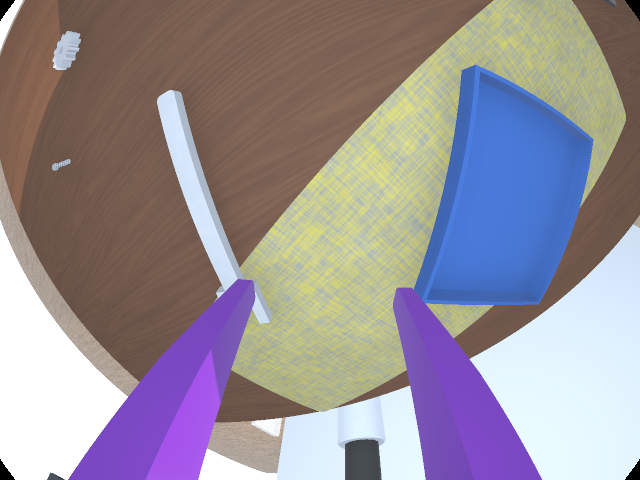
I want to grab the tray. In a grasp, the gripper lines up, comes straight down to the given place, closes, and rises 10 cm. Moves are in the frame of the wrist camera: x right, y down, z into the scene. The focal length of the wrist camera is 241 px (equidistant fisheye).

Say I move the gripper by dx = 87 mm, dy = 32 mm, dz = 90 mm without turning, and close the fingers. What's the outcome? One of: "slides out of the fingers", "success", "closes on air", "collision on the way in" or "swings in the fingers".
collision on the way in

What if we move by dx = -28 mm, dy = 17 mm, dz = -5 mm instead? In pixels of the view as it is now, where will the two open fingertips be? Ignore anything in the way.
(194, 325) and (328, 341)
